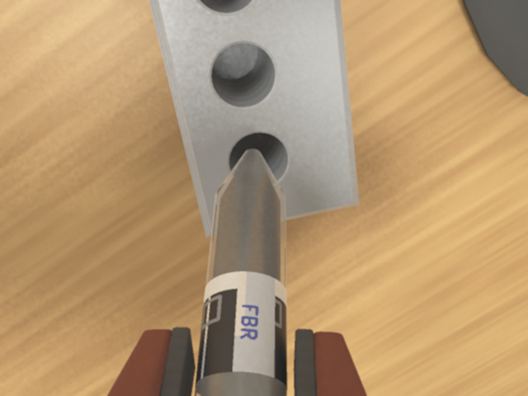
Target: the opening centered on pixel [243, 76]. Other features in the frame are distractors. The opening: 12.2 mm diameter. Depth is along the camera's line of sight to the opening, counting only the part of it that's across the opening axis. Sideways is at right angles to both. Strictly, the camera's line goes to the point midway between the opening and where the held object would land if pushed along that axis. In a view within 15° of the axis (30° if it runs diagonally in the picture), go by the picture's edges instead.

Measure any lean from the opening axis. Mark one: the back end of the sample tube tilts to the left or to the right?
left
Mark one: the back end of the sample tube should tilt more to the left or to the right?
right
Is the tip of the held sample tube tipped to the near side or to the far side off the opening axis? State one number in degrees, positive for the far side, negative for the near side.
-20.6
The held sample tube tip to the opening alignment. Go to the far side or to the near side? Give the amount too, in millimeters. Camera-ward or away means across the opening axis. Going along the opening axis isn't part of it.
near side, 10.1 mm
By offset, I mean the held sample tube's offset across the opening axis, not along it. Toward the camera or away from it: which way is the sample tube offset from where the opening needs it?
Away
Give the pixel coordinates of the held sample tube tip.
(252, 154)
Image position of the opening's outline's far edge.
(255, 105)
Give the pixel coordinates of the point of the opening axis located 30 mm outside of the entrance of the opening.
(268, 123)
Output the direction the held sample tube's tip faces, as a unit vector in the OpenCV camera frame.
[0.02, -0.77, 0.64]
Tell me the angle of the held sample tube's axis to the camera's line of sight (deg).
45.7°
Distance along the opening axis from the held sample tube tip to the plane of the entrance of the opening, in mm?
Can't tell exactly when looking along the axis: about 4 to 15 mm. A look from the side would help.
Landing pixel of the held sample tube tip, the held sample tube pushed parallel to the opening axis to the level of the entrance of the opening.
(244, 131)
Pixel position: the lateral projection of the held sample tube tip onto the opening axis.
(252, 93)
